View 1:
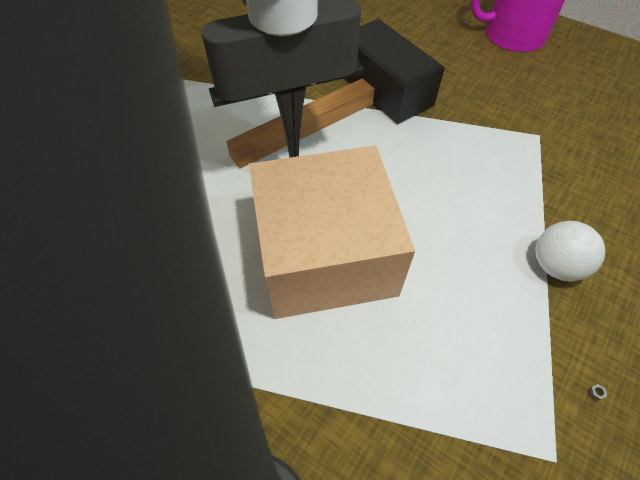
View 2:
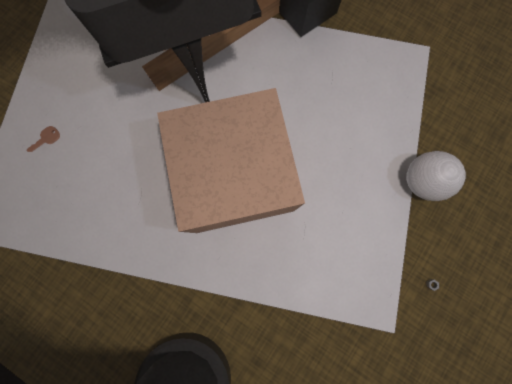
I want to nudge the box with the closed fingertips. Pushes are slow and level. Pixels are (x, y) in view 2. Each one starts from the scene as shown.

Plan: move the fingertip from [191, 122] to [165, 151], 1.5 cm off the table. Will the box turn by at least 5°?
Yes

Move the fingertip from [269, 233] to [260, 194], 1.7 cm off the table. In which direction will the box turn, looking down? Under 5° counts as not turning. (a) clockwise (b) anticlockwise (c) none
b

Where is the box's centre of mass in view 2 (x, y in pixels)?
[232, 167]

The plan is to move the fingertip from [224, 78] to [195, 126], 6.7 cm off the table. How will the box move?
It slides, and turns counterclockwise by about 15° (seen from above).

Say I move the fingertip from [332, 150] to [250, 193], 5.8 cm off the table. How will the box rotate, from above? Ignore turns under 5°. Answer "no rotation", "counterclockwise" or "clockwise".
clockwise

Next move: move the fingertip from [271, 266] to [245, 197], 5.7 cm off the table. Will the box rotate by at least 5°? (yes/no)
no
